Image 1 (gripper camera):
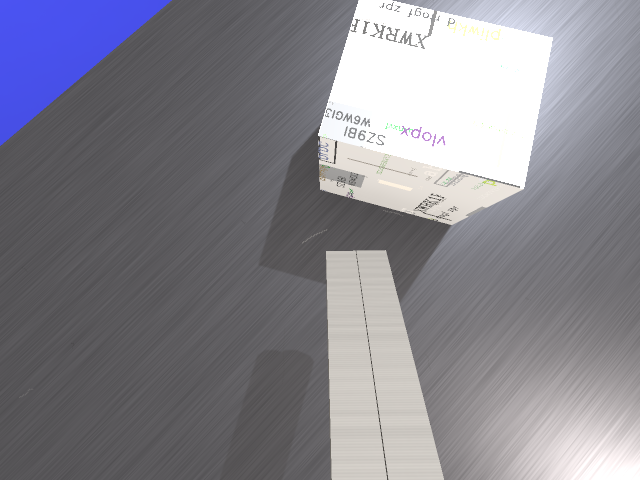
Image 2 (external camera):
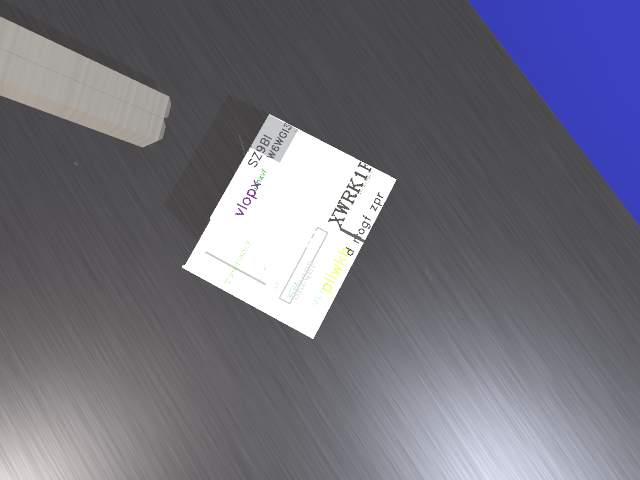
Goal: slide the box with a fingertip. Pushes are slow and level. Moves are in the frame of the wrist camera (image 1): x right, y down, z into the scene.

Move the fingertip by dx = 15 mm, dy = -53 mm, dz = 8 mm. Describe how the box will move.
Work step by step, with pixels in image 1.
The push goes from (353, 269) to (394, 119).
In image 1, it goes mostly up.
The center of mass is at (413, 128). Projected to the push's height, it's at (432, 95).
The push's line passes left of the center of mass.
Pushing up, left of the center of mass, turns it clockwise.
Answer: It slides, and turns clockwise by about 10° (seen from above).
